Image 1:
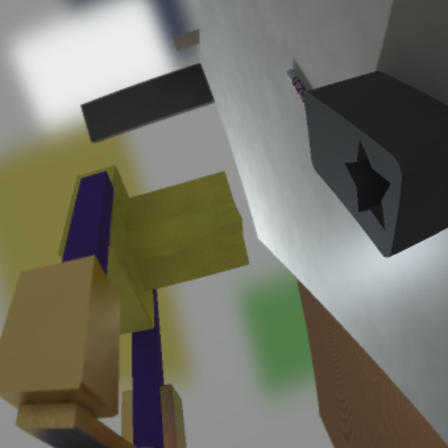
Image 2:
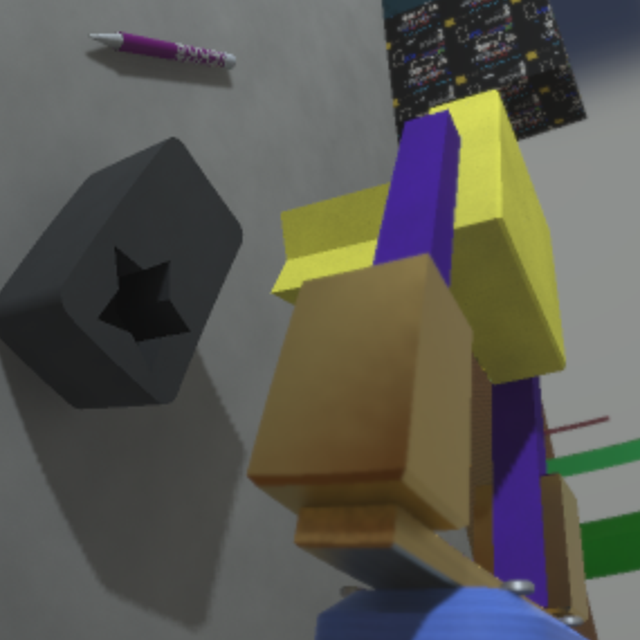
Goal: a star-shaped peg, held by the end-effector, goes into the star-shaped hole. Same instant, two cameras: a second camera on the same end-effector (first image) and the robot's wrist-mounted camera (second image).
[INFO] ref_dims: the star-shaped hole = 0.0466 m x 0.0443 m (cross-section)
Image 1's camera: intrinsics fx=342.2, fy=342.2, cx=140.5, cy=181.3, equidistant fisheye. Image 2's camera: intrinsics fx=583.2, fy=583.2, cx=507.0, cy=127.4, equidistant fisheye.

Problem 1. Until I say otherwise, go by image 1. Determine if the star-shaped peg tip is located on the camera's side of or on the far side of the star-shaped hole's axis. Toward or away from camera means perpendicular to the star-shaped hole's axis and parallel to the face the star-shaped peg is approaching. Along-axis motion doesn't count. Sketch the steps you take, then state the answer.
Image 1: leading end at (235, 217), star-shaped hole at (367, 185)
Image 2: leading end at (309, 278), star-shaped hole at (145, 305)
Let g be the gap along the axis, d the offset away from image 1's camera, and s the offset downward in image 1
s ≈ -6.9 mm
In image 1 it looks 61.4 mm out along the axis: 0.89 g + 0.45 d + 0.01 s = 61.4
In image 2 it looks 4.2 mm across the axis (down is positive): -0.98 d - 0.19 s = 4.2
Solving: g = 70.6 mm, d = -2.9 mm
=> camera's side

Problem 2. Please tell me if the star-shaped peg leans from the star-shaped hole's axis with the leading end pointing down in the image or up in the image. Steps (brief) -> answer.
Leading end at (235, 217)
50 mm back along its center line: (133, 244)
If it were straight, that would be at (135, 247)
The difference has a component of 2.9 px up in the image
At about 2.08 px/mm, that's 2.9 / 2.08 = 1.4 mm
Its tail end leans asin(1.4 / 50) = 2° that way, so its leading end points down in the image
=> down
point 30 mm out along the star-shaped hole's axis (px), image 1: (316, 204)
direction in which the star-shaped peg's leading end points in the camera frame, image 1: [0.95, -0.27, -0.14]
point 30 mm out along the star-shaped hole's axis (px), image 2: (201, 292)
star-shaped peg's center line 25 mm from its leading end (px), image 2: (380, 263)
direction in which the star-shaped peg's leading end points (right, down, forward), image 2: [-0.95, 0.27, 0.14]
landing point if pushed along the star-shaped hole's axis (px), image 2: (160, 314)
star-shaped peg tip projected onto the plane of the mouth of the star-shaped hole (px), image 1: (365, 171)

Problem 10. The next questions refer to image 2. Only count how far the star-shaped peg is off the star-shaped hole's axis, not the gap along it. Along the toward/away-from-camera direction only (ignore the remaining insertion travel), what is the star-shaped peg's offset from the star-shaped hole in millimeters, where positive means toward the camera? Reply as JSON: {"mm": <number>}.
{"mm": -6.3}

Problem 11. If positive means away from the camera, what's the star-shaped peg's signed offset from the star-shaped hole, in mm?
+6.3 mm

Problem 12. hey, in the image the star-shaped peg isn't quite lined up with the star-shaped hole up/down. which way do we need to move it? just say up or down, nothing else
up

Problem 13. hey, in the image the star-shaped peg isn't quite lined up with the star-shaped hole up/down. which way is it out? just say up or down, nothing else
down
